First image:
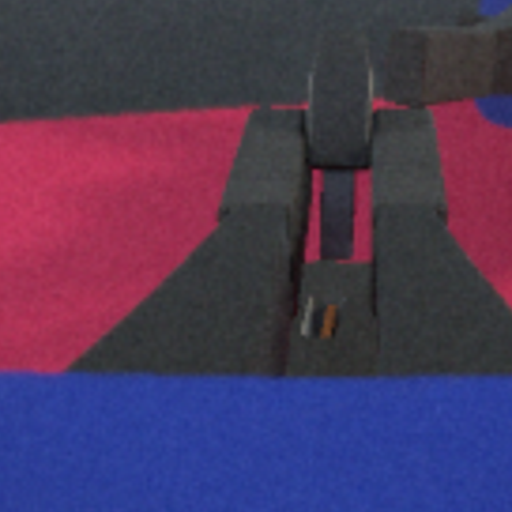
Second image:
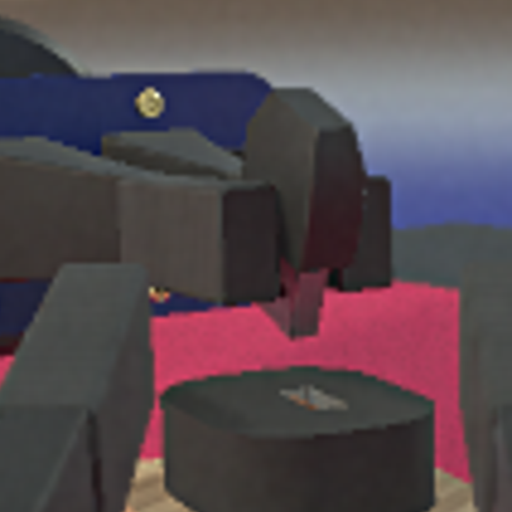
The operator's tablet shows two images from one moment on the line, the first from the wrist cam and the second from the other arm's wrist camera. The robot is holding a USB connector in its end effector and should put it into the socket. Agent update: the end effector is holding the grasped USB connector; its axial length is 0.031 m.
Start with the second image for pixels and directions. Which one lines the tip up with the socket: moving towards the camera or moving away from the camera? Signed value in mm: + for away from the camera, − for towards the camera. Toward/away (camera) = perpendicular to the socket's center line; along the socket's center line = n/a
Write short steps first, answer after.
The second image: tip at (283, 316), socket at (312, 398)
The first image: tip at (336, 256), socket at (322, 315)
Let g be the gap along the axis, d the offset away from the second image's camera, and s the offset to the right in the second image
s ≈ -3.7 mm
In the second image it looks 11.2 mm out along the axis: 0.97 g + 0.23 d = 11.2
In the first image it looks 8.1 mm out along the axis: 0.88 g - 0.41 d + 0.25 s = 8.1
Solving: g = 11.1 mm, d = 1.8 mm
Final answer: -1.8

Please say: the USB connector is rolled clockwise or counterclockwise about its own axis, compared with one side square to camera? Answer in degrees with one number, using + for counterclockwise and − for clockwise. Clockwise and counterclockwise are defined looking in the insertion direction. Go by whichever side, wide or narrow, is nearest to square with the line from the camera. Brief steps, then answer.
Across its tip, its midline runs from (269, 319) to (298, 314)
Square to the camera, that would run from (267, 314) to (300, 318)
So it's rolled about 31° counterclockwise
Final answer: 31

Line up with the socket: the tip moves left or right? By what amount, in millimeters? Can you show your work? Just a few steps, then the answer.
Tip at (283, 316), socket at (312, 398)
Gap along the axis ≈ 11.1 mm
Pushed straight in, it lands at (286, 396)
Its miss has a component of 26.5 px left
Scale that way ≈ 7.26 px/mm
Offset = 26.5 / 7.26 = 3.7 mm
Final answer: right, 3.7 mm

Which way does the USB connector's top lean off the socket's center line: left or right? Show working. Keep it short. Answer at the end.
Tip at (283, 316)
30 mm back along its center line: (311, 113)
If it were straight, that would be at (277, 93)
The difference has a component of 33.3 px right
At about 7.67 px/mm, that's 33.3 / 7.67 = 4.3 mm
Its top leans asin(4.3 / 30) = 8° that way, so its tip points left
Final answer: right

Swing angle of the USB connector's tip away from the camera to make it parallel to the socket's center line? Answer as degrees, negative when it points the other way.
-20

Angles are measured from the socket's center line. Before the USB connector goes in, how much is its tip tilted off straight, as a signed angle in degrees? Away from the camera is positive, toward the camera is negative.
+20°
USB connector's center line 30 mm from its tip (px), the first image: (344, 41)
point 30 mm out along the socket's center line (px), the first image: (317, 119)
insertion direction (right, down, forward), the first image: [0.00, 0.94, 0.34]
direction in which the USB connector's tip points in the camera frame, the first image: [-0.03, 1.00, -0.03]
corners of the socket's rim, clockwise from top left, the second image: (276, 391), (309, 387), (350, 405), (315, 410)
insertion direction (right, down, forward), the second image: [0.02, 0.98, 0.19]
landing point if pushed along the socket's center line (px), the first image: (338, 326)

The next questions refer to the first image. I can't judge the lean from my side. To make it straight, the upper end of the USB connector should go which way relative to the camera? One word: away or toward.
toward

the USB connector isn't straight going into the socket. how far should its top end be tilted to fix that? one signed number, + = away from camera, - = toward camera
-22°

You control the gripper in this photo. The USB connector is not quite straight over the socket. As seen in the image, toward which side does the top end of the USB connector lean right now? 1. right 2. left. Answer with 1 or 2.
1

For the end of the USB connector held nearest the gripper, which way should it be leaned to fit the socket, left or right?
left
